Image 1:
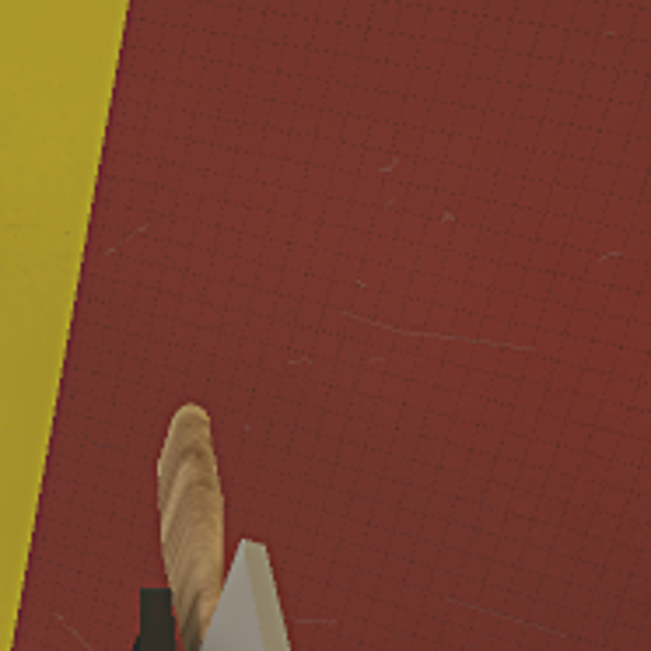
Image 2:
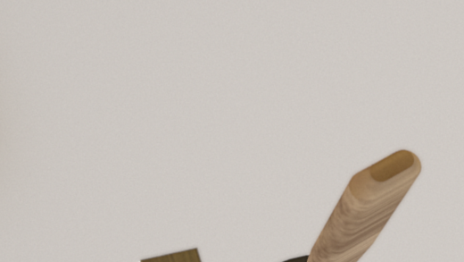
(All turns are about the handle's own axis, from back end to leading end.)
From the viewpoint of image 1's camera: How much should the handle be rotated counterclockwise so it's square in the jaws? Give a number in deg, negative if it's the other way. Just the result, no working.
17
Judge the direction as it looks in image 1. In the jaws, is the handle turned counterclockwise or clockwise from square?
clockwise
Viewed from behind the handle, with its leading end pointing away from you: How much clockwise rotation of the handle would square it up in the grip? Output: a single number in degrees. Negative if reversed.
-17
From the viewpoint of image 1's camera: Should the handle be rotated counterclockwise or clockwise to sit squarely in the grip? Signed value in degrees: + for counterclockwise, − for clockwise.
17
